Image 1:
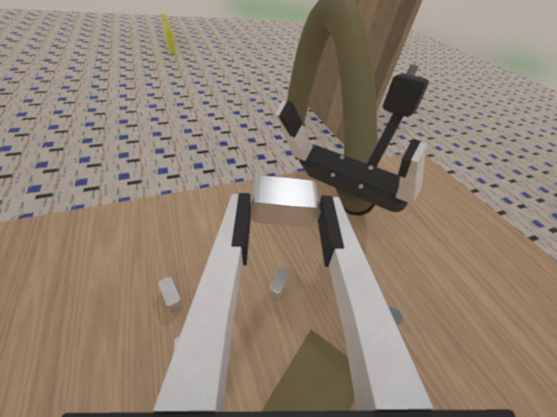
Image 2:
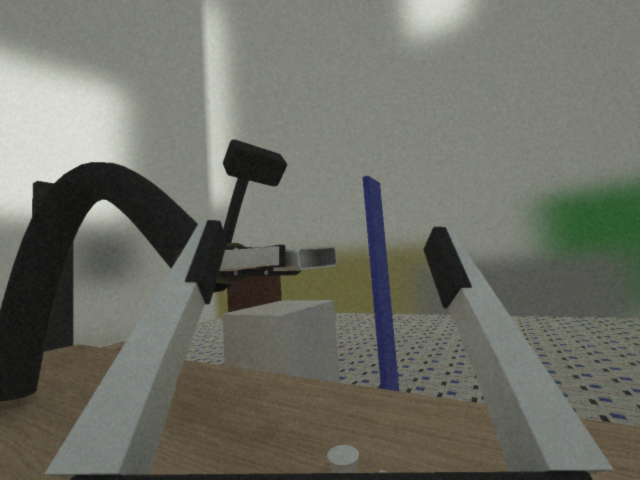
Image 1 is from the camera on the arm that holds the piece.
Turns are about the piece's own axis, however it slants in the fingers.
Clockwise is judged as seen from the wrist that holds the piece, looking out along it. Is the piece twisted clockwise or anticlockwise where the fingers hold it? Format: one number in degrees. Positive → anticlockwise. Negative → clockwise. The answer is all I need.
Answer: -5
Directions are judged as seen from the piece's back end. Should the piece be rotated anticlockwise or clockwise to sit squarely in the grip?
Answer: Anticlockwise
